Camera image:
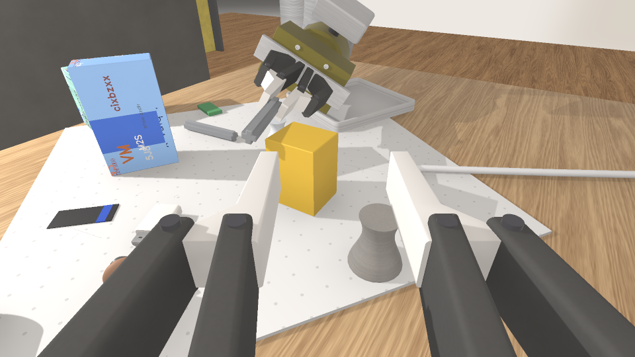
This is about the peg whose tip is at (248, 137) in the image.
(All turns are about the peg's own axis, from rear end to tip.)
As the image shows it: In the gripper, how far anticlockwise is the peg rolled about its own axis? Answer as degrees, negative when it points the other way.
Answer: +18
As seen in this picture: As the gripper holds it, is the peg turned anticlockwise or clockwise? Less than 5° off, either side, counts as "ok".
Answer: anticlockwise
